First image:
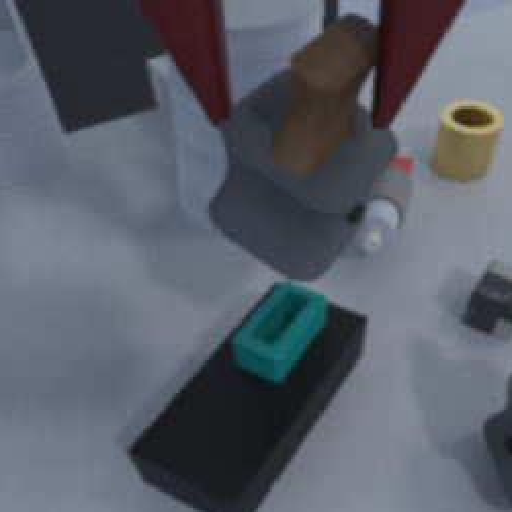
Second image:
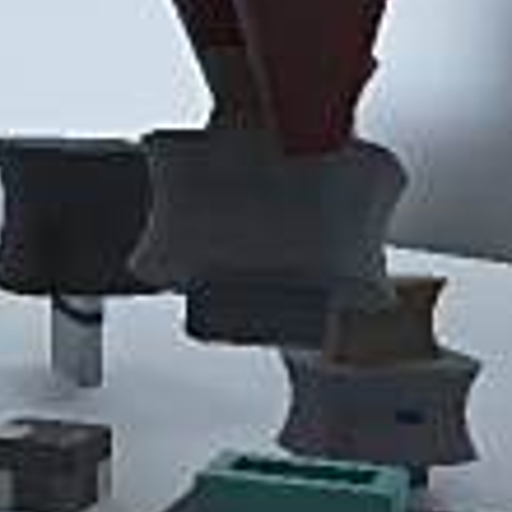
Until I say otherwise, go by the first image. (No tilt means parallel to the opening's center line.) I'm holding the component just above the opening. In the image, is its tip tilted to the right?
No
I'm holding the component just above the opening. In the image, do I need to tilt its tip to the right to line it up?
Yes
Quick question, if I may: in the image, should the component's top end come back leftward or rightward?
It should come back 16° leftward.
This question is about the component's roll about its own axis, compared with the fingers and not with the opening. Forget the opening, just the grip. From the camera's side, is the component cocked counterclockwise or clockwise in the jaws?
clockwise
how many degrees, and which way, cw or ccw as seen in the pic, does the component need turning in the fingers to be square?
30° ccw
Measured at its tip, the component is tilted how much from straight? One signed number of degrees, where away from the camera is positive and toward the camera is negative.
+9°
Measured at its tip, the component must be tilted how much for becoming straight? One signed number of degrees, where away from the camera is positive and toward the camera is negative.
-9°
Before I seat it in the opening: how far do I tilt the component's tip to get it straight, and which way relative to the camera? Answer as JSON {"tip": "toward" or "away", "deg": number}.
{"tip": "toward", "deg": 9}
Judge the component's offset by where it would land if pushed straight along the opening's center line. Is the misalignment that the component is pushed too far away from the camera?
Yes
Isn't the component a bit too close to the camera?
No
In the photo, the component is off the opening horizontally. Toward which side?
The right side
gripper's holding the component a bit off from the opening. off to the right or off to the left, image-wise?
to the right
